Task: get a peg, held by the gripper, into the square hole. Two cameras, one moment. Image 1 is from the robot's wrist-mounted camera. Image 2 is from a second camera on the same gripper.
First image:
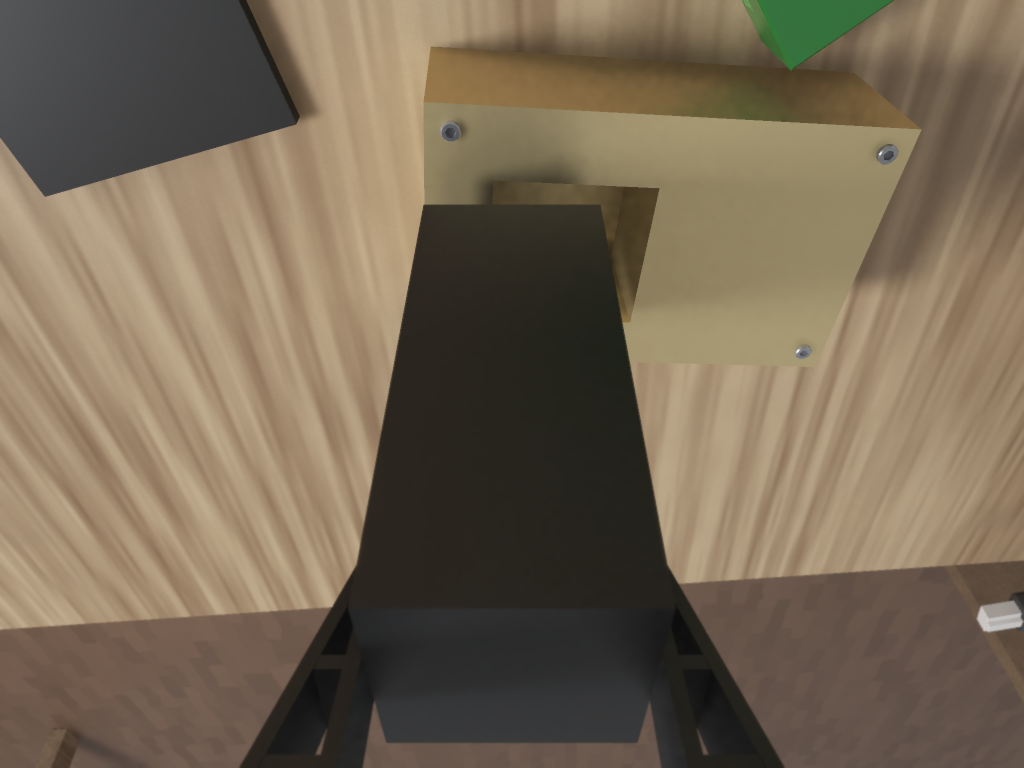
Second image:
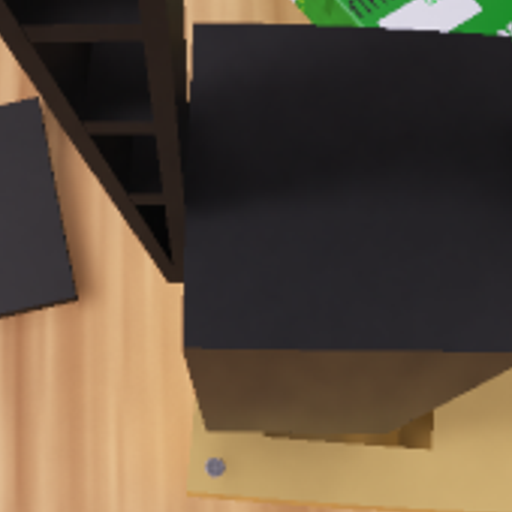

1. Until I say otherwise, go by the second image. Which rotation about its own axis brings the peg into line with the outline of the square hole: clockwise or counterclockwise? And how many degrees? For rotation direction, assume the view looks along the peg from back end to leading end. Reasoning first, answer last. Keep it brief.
Across its leading end, its midline runs from [208, 342] to [386, 344]
Matched to the square hole, that would run from [208, 335] to [386, 350]
So it's rolled about 4° counterclockwise
Final answer: 4° clockwise

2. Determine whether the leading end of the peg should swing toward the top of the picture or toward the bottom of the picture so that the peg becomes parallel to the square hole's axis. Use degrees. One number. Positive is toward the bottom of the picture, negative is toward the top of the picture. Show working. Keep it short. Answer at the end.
Leading end at [297, 343]
50 mm back along its center line: [322, 280]
If it were straight, that would be at [337, 276]
The difference has a component of 4.6 px toward the bottom of the picture
At about 6.49 px/mm, that's 4.6 / 6.49 = 0.7 mm
Its back end leans asin(0.7 / 50) = 1° that way, so its leading end points toward the top of the picture
Final answer: 1

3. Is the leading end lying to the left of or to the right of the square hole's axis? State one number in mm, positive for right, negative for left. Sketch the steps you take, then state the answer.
Leading end at [297, 343], square hole at [354, 359]
Gap along the axis ≈ 10.3 mm
Pushed straight in, it lands at [292, 353]
Its miss has a component of 61.7 px left
Scale that way ≈ 4.61 px/mm
Offset = 61.7 / 4.61 = 13.4 mm
Final answer: -13.4

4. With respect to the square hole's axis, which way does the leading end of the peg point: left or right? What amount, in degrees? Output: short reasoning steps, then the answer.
Leading end at [297, 343]
50 mm back along its center line: [322, 280]
If it were straight, that would be at [337, 276]
The difference has a component of 14.6 px left
At about 6.65 px/mm, that's 14.6 / 6.65 = 2.2 mm
Its back end leans asin(2.2 / 50) = 3° that way, so its leading end points right
Final answer: 3° right

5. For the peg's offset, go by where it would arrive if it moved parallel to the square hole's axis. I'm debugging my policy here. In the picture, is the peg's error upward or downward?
Upward

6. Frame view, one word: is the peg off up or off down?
up
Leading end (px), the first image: [512, 278]
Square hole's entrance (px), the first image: [567, 257]
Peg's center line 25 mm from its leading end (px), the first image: [512, 350]
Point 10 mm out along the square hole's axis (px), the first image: [571, 280]
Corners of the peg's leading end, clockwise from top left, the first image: [423, 204], [600, 204], [588, 342], [435, 342]
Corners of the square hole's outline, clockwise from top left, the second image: [276, 269], [438, 286], [431, 449], [262, 436]
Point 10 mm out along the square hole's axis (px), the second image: [362, 350]
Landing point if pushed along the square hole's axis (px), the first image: [510, 254]
